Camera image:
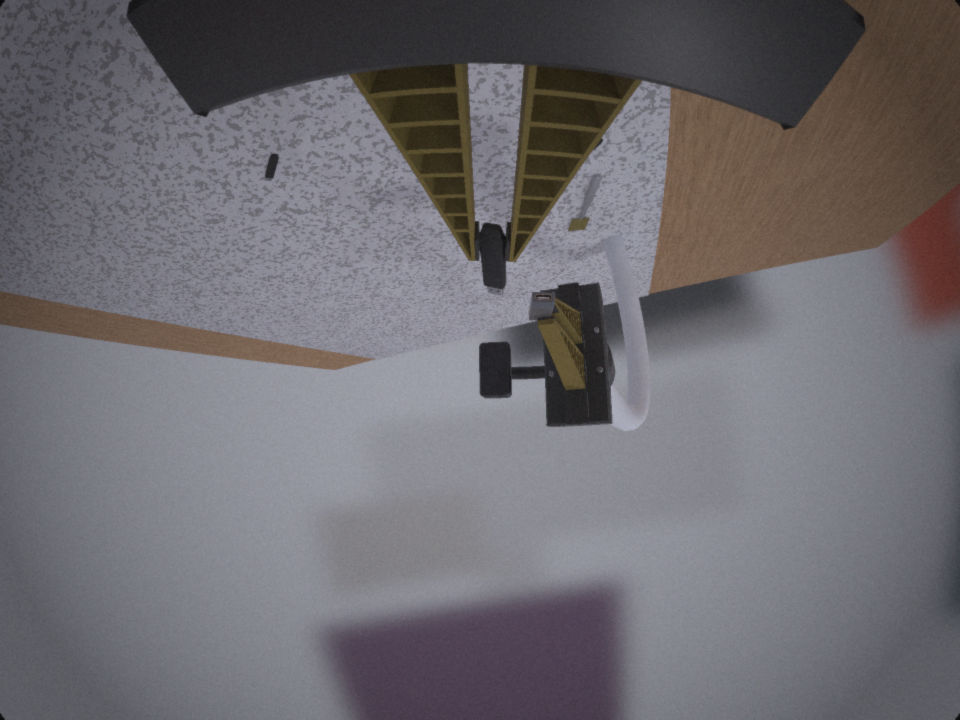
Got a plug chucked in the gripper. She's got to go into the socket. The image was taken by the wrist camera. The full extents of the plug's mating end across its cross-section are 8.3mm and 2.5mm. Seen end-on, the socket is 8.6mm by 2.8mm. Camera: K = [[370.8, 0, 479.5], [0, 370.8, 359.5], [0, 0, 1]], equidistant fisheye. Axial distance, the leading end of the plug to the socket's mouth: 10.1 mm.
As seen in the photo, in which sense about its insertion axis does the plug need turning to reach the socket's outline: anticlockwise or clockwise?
anticlockwise

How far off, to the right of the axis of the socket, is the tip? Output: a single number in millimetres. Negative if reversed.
-25.3

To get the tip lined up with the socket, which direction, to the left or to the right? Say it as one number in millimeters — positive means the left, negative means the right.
-25.3

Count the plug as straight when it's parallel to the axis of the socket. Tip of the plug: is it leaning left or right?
Right.

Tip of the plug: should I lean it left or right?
Left.

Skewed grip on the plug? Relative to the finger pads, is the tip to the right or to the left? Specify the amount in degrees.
right, 4°

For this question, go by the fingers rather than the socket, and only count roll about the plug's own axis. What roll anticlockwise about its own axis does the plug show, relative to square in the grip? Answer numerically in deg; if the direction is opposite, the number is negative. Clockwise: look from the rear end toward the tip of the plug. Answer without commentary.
-15

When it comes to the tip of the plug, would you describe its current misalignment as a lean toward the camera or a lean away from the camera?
Toward

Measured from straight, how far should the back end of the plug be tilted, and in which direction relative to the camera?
8°, toward the camera

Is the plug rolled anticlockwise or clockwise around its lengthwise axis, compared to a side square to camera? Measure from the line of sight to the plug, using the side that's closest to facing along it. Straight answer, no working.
clockwise

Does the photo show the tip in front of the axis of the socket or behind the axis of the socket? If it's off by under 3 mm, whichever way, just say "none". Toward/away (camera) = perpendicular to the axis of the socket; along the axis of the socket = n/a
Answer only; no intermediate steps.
in front

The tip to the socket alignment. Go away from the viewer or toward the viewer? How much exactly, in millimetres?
away, 6.8 mm
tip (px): [495, 292]
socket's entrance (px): [543, 297]
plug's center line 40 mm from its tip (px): [491, 235]
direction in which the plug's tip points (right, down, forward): [0.07, 0.46, 0.89]
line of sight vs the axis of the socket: 29°
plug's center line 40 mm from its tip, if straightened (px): [495, 246]
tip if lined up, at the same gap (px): [546, 287]
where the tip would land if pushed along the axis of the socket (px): [495, 301]
